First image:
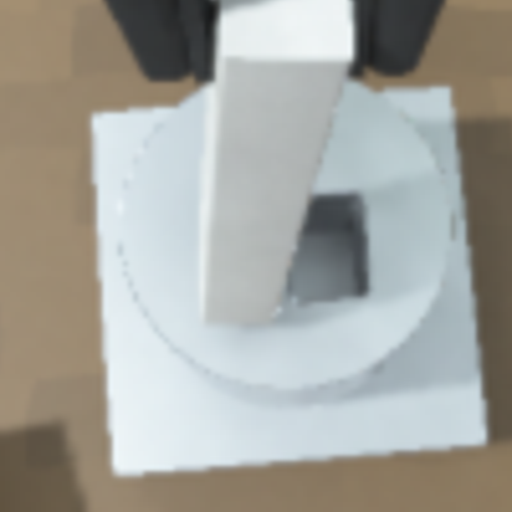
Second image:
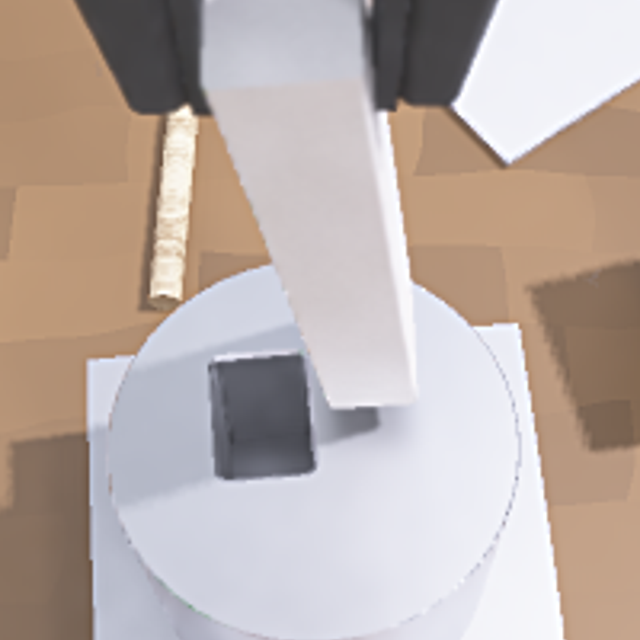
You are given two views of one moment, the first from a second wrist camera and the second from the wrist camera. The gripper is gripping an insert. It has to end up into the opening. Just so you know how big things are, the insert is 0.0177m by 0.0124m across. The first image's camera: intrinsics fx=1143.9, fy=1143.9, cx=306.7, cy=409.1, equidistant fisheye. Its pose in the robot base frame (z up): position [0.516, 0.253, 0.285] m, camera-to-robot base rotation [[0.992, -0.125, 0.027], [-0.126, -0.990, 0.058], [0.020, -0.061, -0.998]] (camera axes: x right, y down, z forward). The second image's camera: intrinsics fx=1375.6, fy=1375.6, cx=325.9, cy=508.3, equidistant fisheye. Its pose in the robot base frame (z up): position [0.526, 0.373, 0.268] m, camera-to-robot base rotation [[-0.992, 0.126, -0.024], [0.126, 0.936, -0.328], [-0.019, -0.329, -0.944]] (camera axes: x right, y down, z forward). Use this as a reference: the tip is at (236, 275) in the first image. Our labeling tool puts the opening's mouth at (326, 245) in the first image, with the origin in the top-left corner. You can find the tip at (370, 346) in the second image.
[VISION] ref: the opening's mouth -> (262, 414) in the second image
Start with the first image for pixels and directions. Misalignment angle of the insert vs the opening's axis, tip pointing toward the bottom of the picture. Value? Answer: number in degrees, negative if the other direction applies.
+7.8
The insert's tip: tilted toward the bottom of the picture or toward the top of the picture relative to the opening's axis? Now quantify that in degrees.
down, 7.8 degrees
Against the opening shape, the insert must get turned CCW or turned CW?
CCW
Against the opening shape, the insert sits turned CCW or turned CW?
CW
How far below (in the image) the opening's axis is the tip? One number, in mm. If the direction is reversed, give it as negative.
+6.9
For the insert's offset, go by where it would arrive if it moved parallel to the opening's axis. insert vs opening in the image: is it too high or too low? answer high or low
low
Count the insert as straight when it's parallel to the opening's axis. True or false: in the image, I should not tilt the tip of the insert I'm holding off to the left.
True
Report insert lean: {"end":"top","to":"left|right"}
{"end":"top","to":"right"}
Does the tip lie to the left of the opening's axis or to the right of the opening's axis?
left
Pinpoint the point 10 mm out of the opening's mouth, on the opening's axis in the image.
(328, 233)
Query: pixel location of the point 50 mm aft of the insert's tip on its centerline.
(255, 156)
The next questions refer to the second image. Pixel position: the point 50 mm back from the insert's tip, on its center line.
(334, 203)
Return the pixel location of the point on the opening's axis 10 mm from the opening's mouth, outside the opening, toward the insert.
(258, 385)
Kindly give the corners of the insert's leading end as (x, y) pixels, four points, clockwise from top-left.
(325, 290), (411, 285), (417, 403), (329, 408)
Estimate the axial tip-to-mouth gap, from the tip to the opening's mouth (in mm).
8.0 mm
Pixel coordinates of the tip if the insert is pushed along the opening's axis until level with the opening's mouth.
(370, 369)
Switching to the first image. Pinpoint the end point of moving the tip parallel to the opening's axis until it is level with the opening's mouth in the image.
(238, 283)
